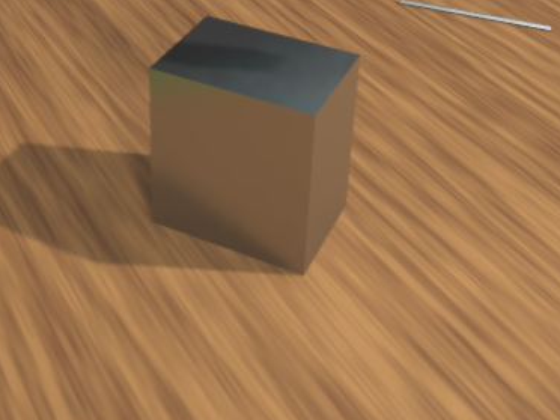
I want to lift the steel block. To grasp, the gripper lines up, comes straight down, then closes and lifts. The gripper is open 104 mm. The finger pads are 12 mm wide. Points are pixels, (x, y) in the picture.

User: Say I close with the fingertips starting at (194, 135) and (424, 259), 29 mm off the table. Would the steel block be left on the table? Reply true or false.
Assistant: true
